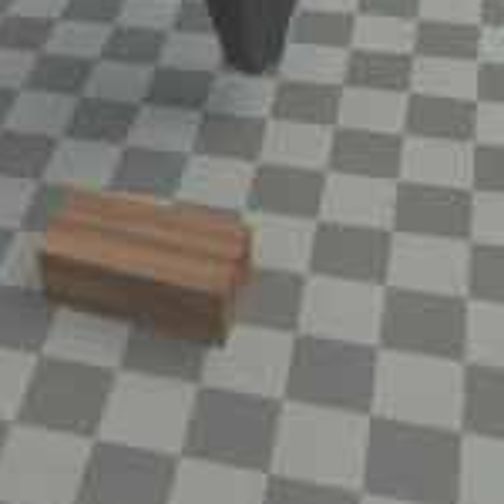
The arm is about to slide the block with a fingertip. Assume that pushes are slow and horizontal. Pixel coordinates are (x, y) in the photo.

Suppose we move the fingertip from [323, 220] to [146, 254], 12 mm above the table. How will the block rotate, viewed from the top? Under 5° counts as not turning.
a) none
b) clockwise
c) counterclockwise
b
